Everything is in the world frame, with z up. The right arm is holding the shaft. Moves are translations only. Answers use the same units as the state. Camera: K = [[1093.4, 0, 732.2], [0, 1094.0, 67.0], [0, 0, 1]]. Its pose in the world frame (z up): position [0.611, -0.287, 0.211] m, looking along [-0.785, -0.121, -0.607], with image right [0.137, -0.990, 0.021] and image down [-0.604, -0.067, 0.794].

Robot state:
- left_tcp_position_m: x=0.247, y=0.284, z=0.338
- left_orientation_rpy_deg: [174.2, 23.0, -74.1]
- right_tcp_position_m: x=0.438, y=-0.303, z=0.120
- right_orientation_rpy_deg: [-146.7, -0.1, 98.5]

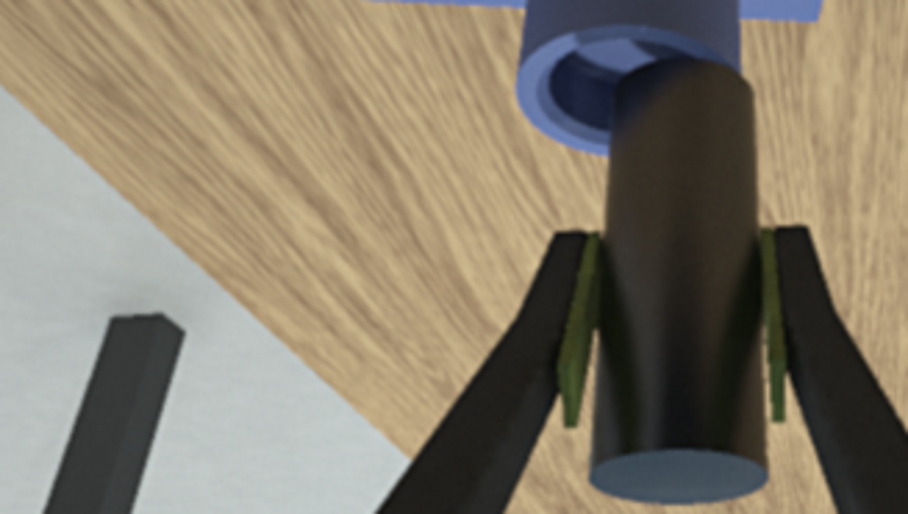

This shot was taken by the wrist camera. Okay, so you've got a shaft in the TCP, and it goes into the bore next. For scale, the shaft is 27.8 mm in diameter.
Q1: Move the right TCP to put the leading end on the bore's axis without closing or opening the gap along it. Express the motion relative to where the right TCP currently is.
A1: x=0.000, y=0.010, z=0.000
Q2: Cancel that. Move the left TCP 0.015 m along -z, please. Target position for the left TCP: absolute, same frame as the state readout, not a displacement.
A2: x=0.247, y=0.284, z=0.323
